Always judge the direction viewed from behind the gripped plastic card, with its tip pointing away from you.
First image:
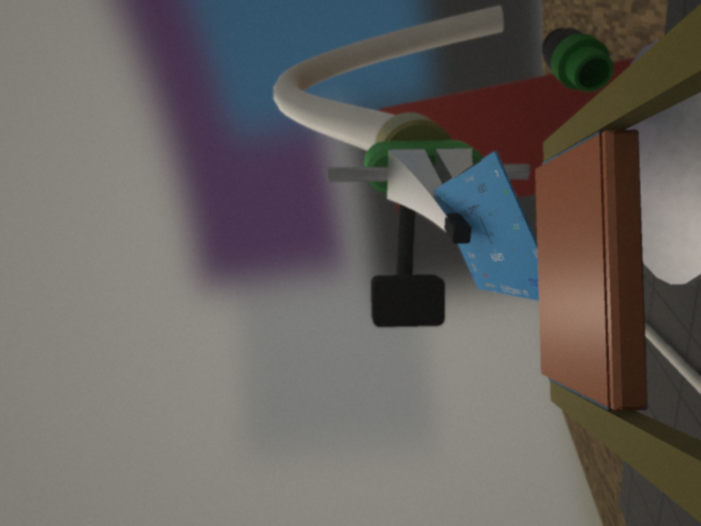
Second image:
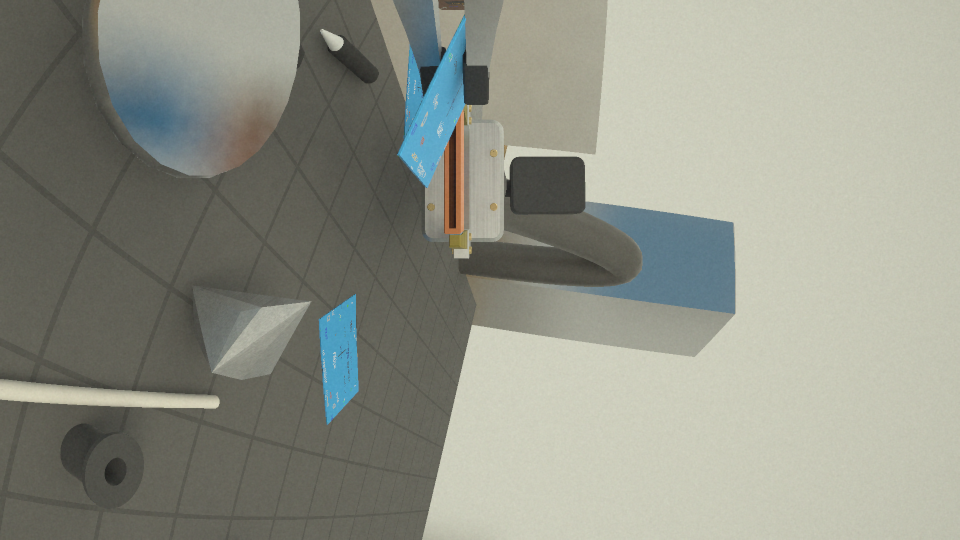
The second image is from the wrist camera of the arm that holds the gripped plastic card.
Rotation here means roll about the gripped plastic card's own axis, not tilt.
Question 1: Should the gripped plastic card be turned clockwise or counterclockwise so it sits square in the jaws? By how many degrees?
24 degrees counterclockwise
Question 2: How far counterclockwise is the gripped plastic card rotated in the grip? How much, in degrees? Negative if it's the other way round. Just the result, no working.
-24
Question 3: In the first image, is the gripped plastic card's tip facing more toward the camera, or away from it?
toward
